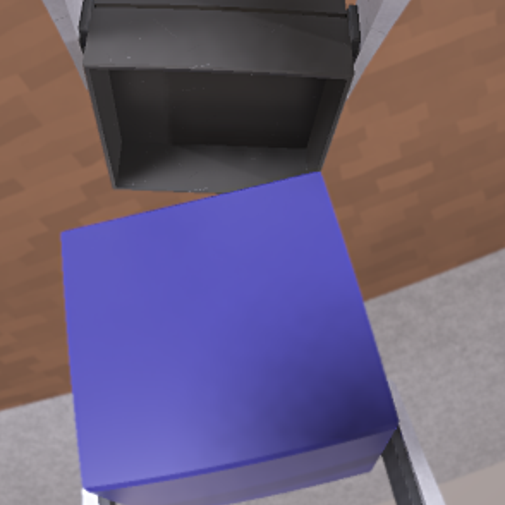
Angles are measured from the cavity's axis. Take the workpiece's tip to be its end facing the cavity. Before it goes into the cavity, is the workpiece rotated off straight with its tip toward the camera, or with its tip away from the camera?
It's rotated with its tip away from the camera.

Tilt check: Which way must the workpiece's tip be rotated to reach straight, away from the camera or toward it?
The tip must be rotated 8° toward the camera.

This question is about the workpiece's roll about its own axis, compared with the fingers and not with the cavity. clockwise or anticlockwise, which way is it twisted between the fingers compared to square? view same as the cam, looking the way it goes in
anticlockwise

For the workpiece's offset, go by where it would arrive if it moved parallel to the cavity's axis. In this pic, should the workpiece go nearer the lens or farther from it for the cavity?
Nearer

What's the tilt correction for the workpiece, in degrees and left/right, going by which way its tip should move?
12° right

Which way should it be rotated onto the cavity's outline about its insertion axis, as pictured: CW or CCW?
CW

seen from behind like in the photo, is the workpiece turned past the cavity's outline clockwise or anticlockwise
anticlockwise
